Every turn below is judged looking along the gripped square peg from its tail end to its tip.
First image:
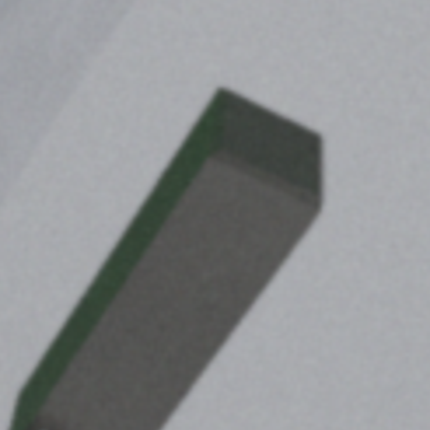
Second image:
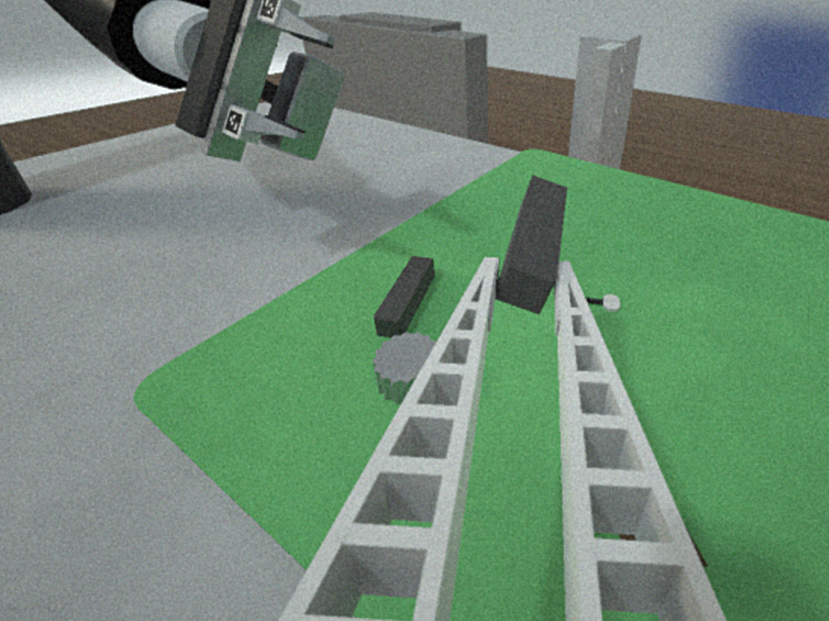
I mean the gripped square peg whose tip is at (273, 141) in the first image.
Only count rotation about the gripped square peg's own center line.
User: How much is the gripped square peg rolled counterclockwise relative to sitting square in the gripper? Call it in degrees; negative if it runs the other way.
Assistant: -15.9
